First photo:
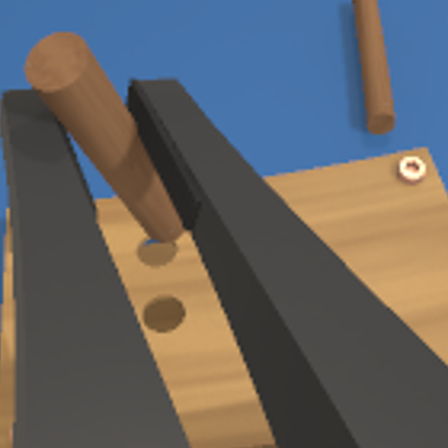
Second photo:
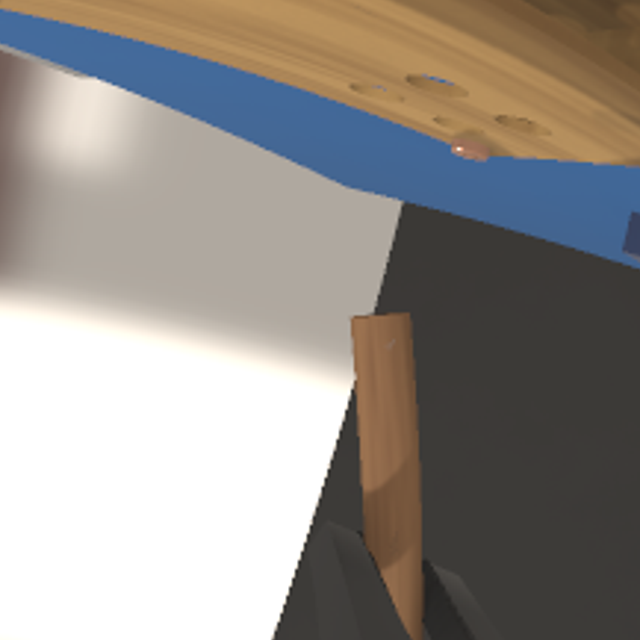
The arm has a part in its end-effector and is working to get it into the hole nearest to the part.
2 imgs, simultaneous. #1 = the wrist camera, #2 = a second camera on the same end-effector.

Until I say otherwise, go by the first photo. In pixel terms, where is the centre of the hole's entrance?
[163, 313]
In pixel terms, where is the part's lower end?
[167, 220]
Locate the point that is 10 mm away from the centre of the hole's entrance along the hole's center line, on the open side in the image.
[165, 282]
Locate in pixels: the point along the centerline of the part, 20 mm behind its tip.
[127, 163]
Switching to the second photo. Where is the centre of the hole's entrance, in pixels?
[437, 86]
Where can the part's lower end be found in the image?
[379, 314]
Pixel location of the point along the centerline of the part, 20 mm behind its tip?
[391, 490]
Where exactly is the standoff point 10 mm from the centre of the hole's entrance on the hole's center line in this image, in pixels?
[417, 171]
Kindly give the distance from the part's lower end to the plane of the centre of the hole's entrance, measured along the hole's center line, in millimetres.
26.5
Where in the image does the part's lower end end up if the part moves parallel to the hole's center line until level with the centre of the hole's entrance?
[436, 86]
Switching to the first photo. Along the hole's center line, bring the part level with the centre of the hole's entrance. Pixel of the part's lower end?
[163, 313]
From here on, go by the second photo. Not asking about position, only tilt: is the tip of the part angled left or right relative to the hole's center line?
Left
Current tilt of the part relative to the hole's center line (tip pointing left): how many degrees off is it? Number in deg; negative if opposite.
21
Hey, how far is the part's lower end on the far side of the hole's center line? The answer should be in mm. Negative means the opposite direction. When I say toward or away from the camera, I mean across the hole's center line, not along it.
0.1
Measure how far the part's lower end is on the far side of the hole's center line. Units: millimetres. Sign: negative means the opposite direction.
0.1
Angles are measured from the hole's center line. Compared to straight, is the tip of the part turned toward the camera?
No
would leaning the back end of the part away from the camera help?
yes
